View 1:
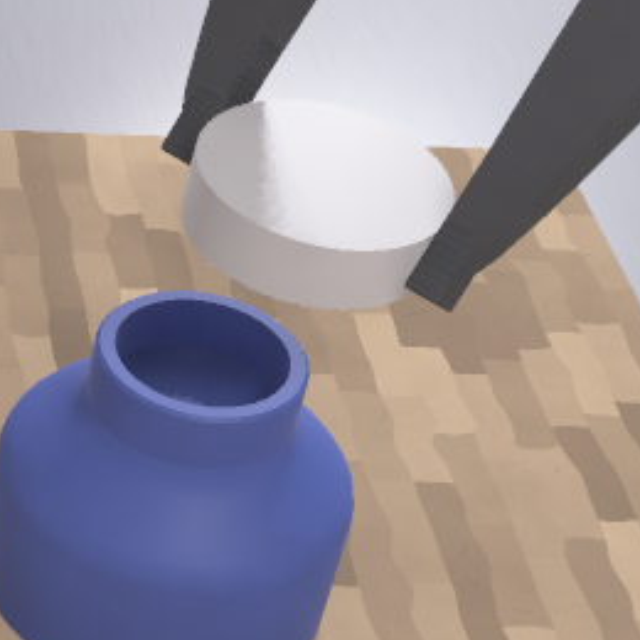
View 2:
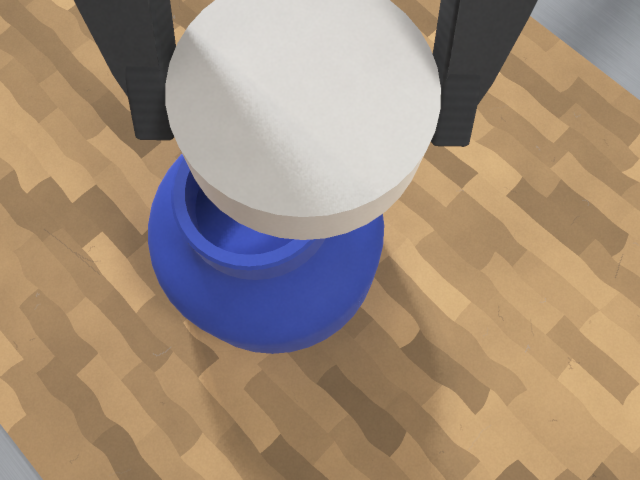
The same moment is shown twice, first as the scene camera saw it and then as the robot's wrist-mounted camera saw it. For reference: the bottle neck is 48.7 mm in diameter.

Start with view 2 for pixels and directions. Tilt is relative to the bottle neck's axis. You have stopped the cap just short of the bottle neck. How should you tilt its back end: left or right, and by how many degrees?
Left, 3°
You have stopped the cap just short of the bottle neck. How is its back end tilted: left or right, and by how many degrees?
Right, 3°
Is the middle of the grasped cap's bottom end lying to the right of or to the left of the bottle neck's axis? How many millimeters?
right, 16.6 mm
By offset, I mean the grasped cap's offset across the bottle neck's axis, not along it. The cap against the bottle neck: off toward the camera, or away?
toward the camera
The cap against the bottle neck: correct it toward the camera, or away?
away
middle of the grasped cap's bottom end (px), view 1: (305, 231)
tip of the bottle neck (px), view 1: (202, 351)
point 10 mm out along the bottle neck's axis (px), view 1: (210, 316)
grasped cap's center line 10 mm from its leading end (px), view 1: (317, 192)
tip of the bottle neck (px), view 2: (252, 189)
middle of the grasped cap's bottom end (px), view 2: (304, 123)
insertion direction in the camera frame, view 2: [0.02, 0.28, 0.96]
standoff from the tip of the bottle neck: 43.3 mm
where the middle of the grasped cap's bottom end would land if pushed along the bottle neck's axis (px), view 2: (311, 193)
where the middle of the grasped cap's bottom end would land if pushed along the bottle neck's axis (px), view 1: (263, 390)
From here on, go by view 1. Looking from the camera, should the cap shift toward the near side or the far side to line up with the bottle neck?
Far side
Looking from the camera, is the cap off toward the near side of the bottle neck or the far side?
Near side
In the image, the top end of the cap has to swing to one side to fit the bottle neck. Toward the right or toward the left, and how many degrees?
Toward the left, 2°
